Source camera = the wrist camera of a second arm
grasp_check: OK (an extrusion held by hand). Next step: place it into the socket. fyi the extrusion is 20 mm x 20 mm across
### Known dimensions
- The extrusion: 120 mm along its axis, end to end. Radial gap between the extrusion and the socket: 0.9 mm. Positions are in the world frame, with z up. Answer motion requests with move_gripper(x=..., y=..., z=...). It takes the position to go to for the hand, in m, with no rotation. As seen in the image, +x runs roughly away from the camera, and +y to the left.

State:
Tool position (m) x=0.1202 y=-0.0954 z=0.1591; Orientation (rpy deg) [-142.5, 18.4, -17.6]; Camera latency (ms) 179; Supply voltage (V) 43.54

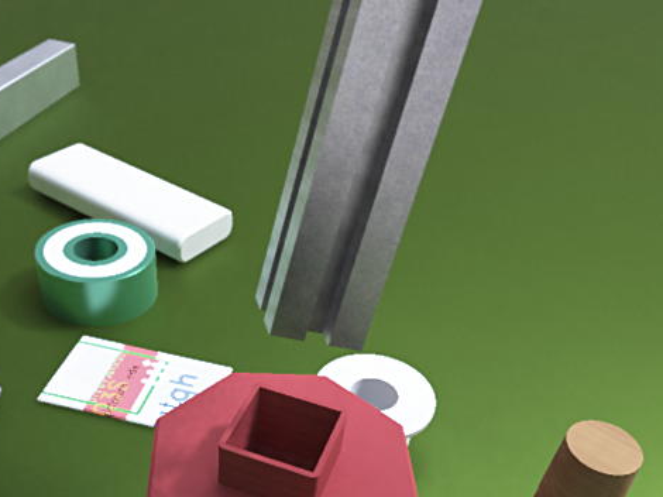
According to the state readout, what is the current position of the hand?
x=0.1202 y=-0.0954 z=0.1591
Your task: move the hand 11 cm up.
move_gripper(x=0.1202, y=-0.0954, z=0.2691)
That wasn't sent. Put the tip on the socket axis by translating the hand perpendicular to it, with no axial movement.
move_gripper(x=0.1176, y=-0.0926, z=0.1591)
